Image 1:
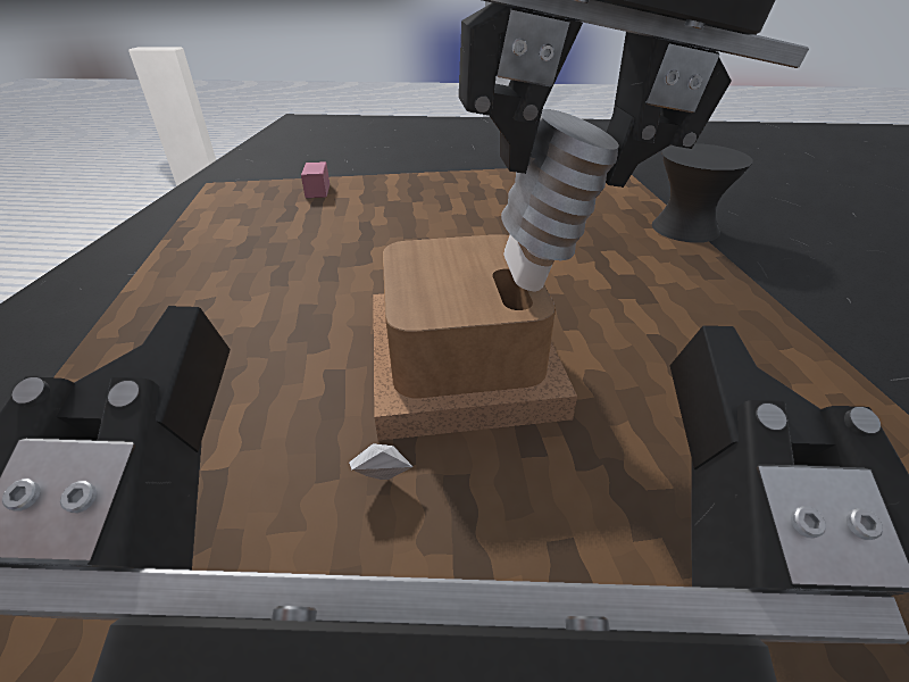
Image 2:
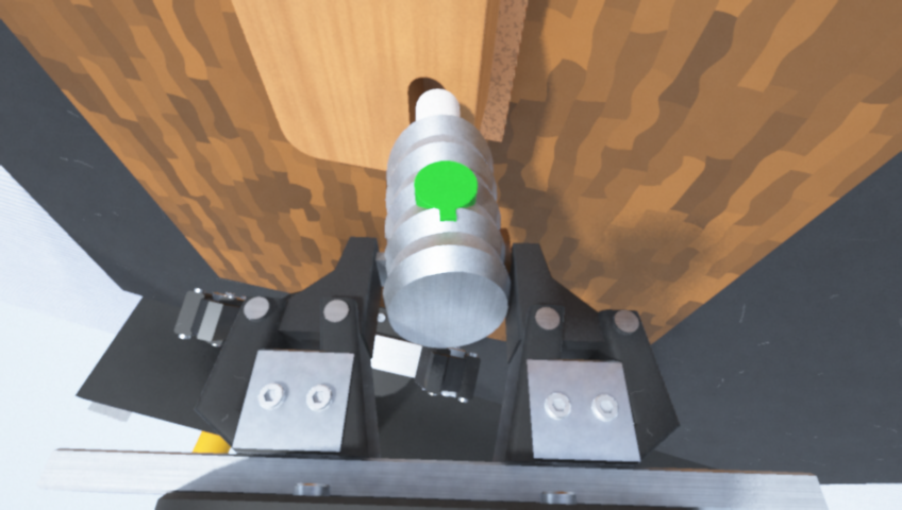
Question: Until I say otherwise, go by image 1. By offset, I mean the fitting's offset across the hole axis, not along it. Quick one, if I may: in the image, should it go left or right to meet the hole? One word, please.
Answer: left
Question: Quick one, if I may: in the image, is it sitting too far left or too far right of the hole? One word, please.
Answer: right
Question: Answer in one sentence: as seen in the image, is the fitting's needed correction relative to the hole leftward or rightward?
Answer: Its needed correction is leftward.
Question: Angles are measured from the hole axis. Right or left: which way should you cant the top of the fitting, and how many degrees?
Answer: Left, 15 degrees
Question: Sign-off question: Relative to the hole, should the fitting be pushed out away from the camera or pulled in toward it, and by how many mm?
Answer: In toward the camera, 3.7 mm
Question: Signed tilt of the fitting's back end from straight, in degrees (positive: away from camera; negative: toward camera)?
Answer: +3°
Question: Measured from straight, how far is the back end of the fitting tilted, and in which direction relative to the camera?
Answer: 3°, away from the camera
